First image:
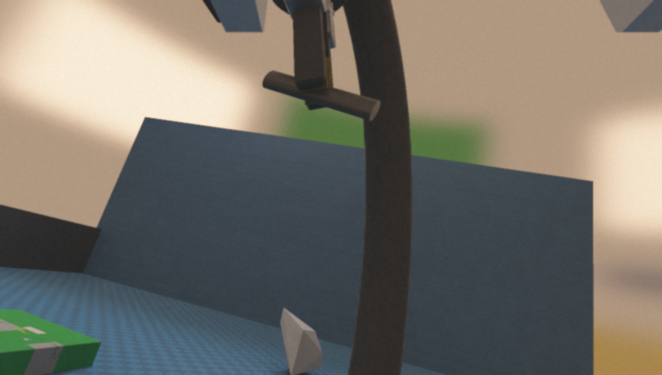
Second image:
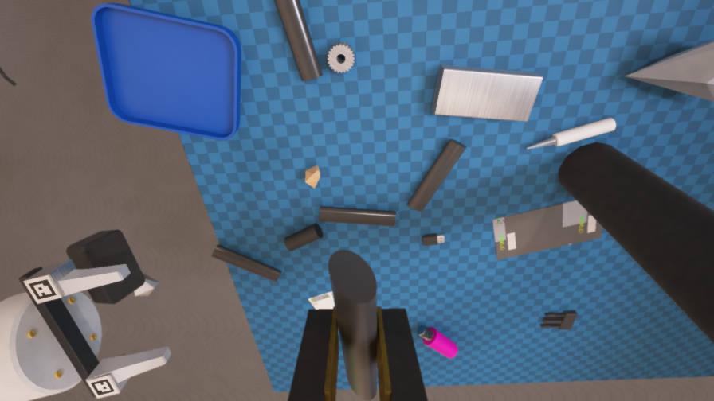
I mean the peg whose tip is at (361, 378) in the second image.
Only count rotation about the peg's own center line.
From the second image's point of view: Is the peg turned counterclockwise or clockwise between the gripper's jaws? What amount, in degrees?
Counterclockwise, 29°
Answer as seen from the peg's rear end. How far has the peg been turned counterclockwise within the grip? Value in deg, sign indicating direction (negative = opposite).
29
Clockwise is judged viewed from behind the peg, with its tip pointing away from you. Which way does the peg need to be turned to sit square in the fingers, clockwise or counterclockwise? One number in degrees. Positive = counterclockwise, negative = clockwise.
-29
